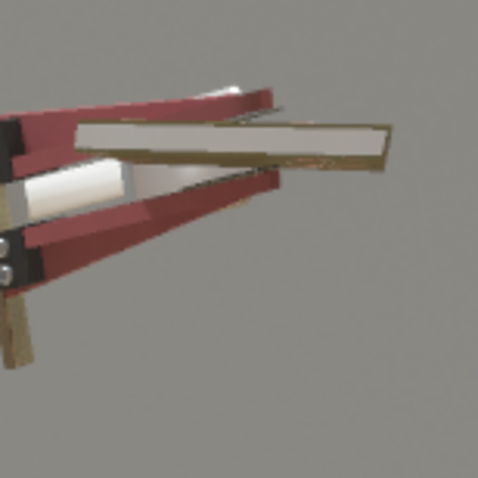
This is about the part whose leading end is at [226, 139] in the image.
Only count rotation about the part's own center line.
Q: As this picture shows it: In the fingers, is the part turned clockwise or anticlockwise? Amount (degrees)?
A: 16° clockwise
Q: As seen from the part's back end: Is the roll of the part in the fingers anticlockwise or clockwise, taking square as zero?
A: anticlockwise
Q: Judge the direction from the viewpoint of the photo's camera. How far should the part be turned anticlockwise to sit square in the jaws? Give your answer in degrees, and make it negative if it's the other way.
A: +16
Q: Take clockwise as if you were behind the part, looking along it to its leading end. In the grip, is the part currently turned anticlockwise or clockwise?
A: anticlockwise
